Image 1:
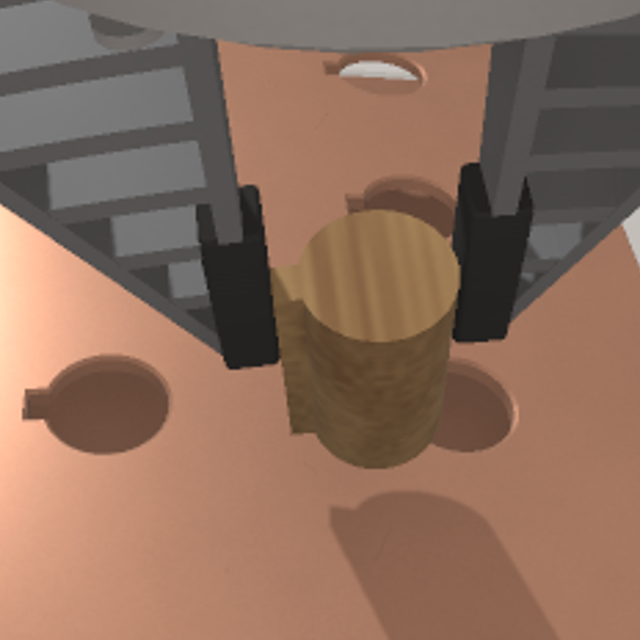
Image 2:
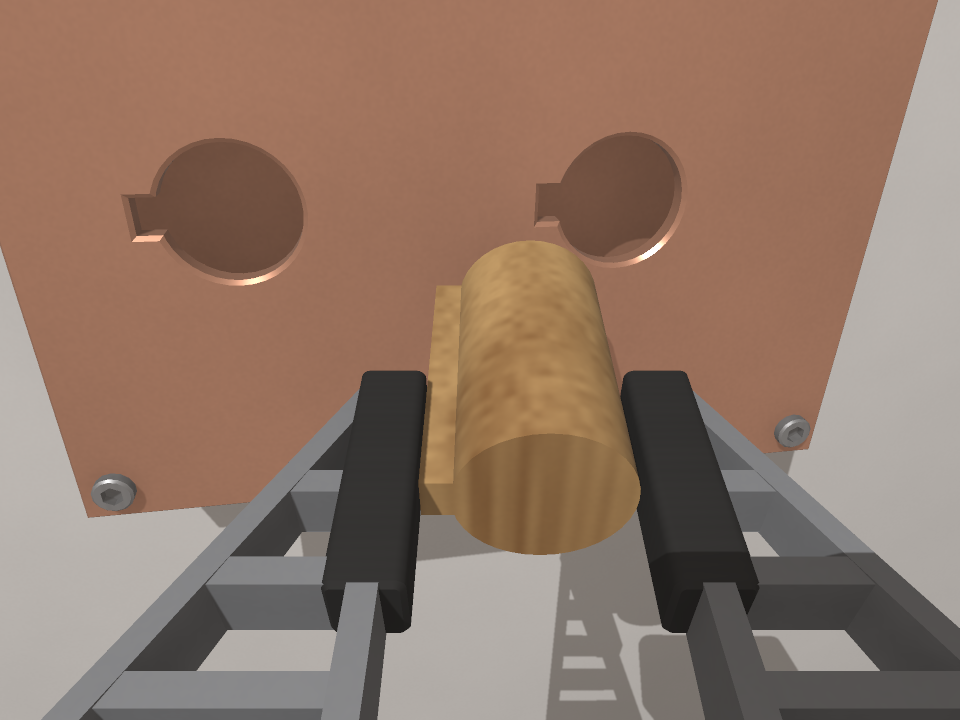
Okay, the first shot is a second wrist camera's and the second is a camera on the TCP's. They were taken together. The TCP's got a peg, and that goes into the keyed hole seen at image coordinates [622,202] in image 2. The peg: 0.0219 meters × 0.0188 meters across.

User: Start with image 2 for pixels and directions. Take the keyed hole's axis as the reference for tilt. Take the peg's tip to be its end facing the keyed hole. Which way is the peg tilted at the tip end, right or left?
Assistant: Right
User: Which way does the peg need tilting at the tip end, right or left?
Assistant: Left
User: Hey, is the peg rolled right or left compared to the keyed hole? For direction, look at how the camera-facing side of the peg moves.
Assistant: left
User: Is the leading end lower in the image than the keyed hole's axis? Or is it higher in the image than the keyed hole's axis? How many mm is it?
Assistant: lower, 10.0 mm
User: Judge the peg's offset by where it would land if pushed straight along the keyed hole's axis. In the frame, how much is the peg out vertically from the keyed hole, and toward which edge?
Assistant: 10.0 mm, toward the bottom edge
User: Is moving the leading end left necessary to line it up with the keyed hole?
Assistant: no
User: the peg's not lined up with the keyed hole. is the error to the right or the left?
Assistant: to the left
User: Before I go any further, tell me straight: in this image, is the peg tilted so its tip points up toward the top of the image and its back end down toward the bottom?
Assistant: Yes
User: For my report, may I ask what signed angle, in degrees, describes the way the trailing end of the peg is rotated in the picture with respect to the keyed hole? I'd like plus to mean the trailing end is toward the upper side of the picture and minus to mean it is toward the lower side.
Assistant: -11.5°
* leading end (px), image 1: (375, 410)
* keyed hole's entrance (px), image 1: (457, 402)
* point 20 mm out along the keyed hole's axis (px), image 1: (486, 315)
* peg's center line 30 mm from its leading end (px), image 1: (378, 293)
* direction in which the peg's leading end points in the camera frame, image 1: [0.00, 0.34, 0.94]
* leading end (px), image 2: (527, 300)
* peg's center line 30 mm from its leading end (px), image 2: (542, 466)
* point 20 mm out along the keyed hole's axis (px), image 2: (678, 247)
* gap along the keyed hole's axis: 10.3 mm
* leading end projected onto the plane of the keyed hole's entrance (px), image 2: (511, 273)
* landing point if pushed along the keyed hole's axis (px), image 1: (365, 453)
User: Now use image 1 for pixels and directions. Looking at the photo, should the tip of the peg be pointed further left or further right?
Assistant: It should be pointed further left.
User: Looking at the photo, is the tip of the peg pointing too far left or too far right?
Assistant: It's pointing too far right.
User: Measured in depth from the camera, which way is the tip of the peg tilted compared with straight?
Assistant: Away from the camera
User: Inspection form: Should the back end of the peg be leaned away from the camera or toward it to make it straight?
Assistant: The back end should be leaned 14.3° away from the camera.
